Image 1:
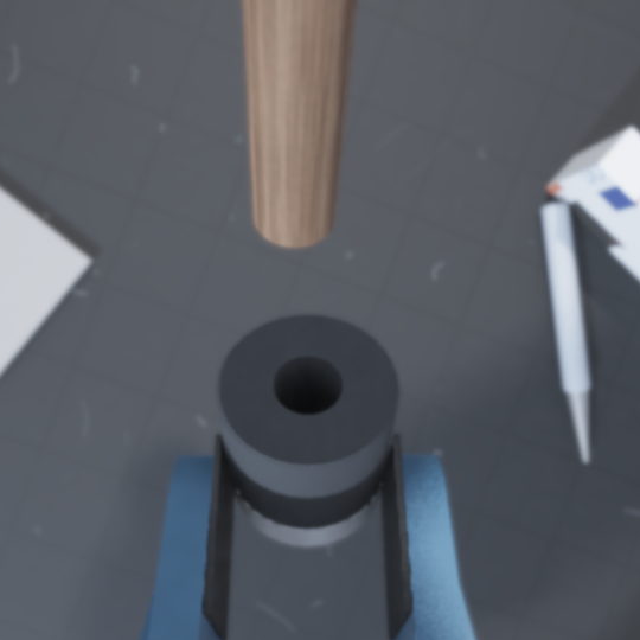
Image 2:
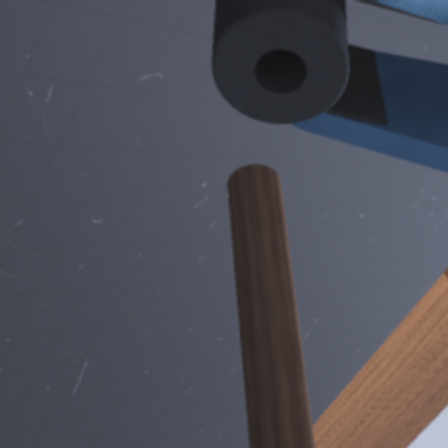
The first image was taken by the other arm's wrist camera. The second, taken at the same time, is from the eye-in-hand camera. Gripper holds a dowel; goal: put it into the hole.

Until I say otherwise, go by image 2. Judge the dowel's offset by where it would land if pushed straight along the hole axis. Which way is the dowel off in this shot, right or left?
It's off to the left.
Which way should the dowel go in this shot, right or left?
It should go right.
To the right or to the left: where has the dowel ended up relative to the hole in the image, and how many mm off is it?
To the left, 3.6 mm
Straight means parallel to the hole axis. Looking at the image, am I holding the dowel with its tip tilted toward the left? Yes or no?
Yes
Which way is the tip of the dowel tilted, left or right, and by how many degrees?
Left, 5 degrees
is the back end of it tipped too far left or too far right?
right
